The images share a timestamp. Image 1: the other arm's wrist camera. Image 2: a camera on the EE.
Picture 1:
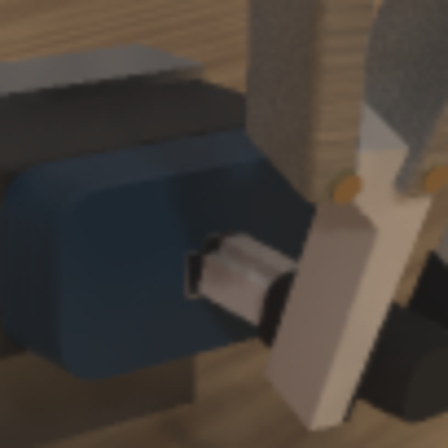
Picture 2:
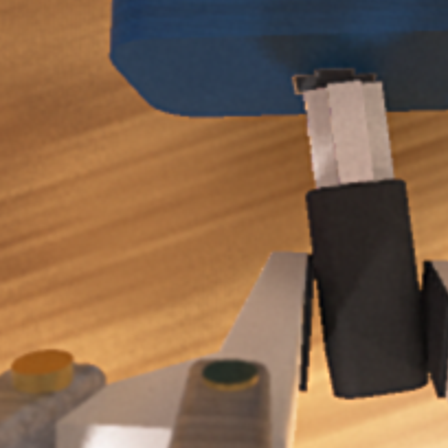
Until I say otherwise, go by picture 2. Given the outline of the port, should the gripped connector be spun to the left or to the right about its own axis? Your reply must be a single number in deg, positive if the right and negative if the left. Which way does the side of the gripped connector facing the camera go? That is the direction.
-3
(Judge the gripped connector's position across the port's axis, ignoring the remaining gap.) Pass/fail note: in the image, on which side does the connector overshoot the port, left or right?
Right
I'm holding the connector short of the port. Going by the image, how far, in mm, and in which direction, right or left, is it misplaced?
1.1 mm, right
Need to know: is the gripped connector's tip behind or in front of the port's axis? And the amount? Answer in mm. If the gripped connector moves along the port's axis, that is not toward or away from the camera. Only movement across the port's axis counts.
In front, 0.5 mm
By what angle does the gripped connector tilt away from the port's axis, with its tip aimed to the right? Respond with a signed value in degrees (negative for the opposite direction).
-5
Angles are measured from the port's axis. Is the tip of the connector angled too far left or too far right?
Too far left
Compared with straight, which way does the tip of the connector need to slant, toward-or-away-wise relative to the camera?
Away from the camera
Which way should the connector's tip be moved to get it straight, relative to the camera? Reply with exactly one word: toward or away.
away
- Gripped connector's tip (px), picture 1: (226, 267)
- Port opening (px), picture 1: (216, 269)
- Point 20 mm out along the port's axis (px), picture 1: (297, 303)
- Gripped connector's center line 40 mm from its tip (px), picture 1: (410, 368)
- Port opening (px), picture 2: (334, 84)
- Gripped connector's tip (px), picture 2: (341, 89)
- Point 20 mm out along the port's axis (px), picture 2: (338, 210)
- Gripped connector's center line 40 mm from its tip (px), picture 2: (374, 349)
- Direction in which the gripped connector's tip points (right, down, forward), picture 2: [-0.13, -0.99, 0.04]
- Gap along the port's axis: 1.2 mm
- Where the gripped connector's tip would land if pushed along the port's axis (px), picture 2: (341, 82)
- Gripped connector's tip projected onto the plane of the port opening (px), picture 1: (221, 265)
